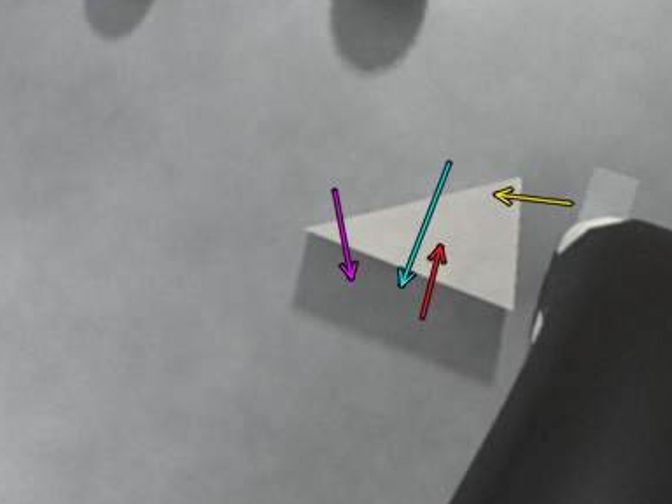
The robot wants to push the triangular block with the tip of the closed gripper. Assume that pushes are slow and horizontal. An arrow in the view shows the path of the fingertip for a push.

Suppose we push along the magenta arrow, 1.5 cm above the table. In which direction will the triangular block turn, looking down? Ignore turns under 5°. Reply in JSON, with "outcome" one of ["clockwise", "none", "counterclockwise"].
{"outcome": "counterclockwise"}

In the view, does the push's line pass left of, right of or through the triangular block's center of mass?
Left of it

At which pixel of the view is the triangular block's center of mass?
(444, 239)

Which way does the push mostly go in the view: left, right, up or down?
down

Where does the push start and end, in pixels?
From (334, 190) to (351, 277)
